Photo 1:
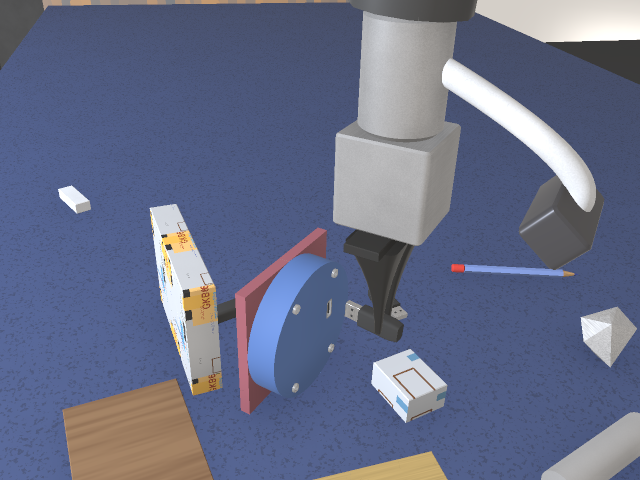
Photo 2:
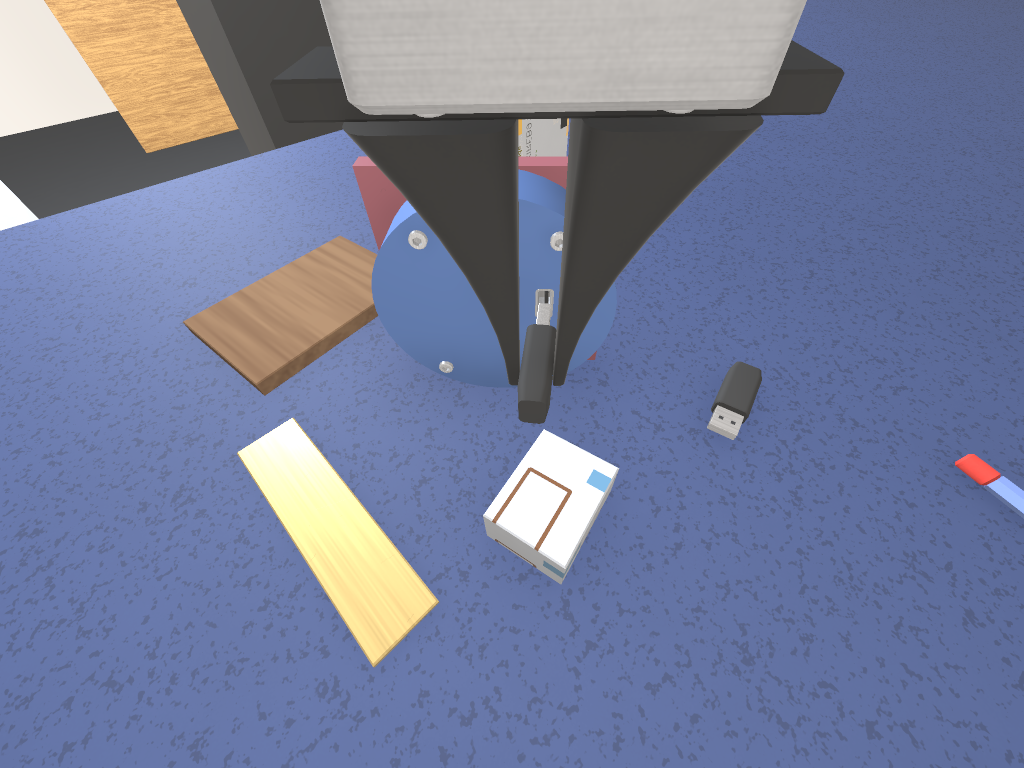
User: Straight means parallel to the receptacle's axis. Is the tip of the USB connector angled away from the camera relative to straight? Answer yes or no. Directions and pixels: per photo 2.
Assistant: no
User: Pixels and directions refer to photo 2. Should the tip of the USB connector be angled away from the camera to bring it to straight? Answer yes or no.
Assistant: yes
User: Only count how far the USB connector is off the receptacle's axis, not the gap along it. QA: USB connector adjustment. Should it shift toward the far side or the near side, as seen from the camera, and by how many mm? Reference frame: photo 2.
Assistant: Far side, 6 mm
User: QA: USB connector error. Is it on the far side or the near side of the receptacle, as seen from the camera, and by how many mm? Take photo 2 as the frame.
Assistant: Near side, 6 mm
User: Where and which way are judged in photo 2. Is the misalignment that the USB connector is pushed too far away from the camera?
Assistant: No
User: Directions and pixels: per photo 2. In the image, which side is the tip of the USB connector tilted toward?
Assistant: Right
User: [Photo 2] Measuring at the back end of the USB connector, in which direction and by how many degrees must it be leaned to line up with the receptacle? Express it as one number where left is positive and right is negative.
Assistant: -5°
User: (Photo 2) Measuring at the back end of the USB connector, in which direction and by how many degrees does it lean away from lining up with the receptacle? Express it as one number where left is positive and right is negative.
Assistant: +5°
